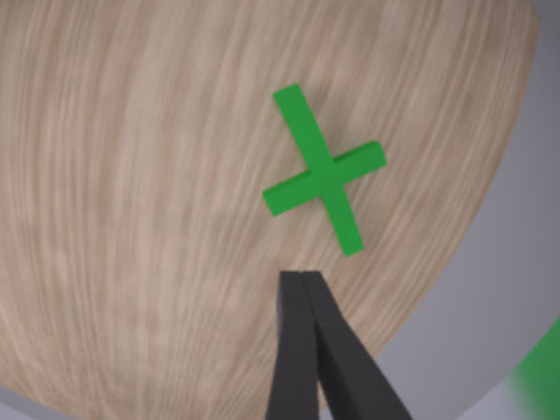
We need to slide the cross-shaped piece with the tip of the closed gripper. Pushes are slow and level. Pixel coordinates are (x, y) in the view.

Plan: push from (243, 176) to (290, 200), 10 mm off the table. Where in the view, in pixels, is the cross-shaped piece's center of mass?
(325, 176)

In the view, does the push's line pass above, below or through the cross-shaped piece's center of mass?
Below it

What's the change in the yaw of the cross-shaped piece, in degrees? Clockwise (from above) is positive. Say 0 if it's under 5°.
-21
